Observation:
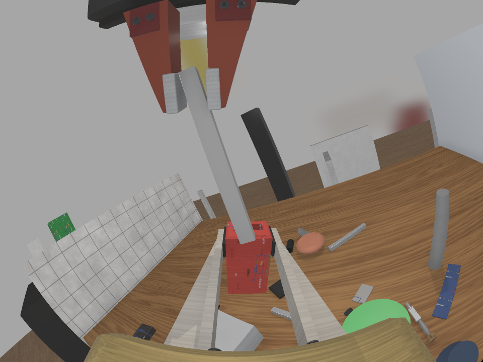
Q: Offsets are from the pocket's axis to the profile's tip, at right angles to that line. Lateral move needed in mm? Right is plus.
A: 5.7 mm
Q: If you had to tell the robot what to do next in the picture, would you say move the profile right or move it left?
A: I'd say move it right.
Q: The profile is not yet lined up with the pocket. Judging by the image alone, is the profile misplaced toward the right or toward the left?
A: Toward the left
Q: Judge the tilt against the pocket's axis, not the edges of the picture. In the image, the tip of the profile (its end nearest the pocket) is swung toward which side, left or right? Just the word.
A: right
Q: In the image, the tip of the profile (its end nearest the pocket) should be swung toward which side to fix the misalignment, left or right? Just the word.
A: left
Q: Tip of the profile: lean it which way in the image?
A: Left
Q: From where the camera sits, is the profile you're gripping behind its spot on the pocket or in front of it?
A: In front
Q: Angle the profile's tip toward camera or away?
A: toward
